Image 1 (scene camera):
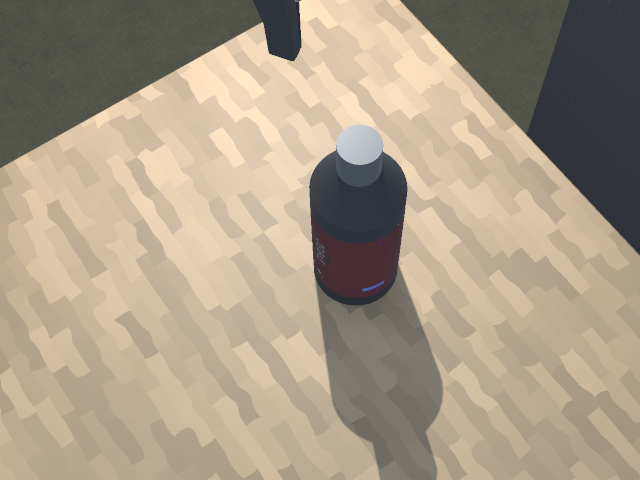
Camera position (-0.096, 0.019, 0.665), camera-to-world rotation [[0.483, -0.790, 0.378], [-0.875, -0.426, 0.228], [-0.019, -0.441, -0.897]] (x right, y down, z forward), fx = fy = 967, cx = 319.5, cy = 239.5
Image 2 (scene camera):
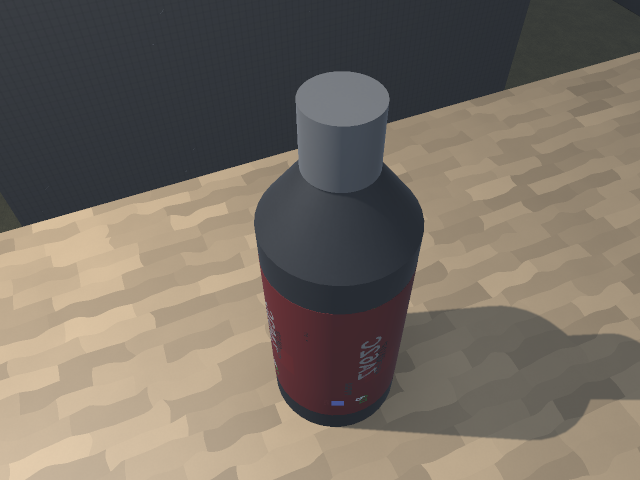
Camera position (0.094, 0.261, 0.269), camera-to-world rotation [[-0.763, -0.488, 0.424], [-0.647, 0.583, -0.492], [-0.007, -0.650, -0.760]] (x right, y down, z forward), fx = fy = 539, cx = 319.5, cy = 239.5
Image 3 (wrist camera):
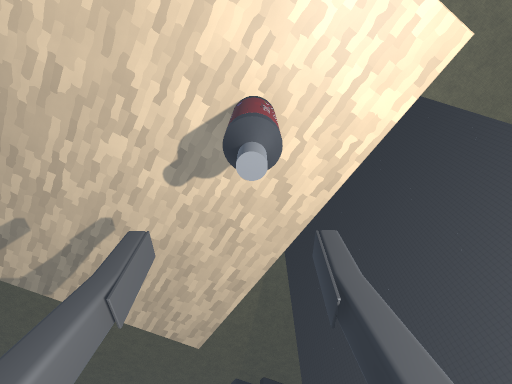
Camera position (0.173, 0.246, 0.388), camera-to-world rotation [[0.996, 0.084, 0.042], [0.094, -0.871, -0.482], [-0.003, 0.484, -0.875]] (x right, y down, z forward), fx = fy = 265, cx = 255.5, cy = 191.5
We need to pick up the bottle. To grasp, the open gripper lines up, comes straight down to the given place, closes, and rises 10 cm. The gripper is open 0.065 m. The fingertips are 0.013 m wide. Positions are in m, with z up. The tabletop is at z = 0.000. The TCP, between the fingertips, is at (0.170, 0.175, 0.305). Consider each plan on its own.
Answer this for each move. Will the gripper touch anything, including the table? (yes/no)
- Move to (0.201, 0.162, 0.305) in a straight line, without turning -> no
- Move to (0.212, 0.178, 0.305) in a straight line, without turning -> no
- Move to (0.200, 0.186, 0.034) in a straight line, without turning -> yes
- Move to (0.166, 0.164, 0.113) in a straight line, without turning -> yes
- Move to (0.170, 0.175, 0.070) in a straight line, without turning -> yes
